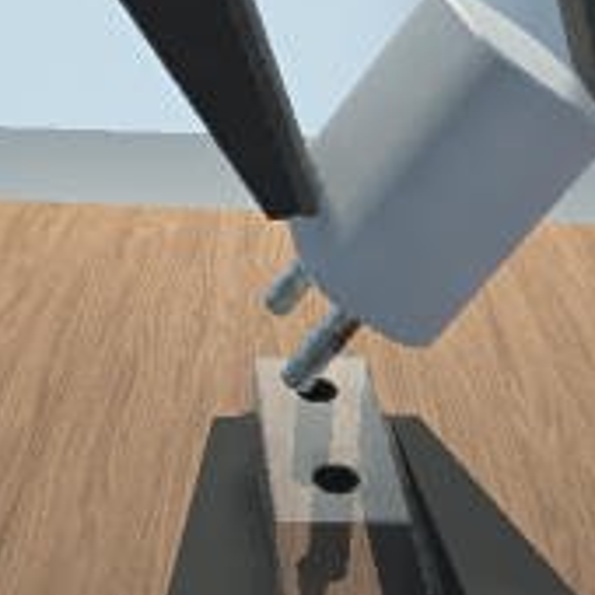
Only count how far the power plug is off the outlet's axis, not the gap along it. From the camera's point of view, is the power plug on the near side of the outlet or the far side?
The far side.
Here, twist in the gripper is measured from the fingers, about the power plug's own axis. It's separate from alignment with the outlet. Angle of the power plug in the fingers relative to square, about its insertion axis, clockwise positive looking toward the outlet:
-7°
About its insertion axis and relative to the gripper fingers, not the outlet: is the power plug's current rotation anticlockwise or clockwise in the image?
anticlockwise
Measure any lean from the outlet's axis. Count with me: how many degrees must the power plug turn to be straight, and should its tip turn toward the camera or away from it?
8 degrees, away from the camera.
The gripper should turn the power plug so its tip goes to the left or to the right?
So the tip goes to the right.
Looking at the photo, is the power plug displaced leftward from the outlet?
Yes
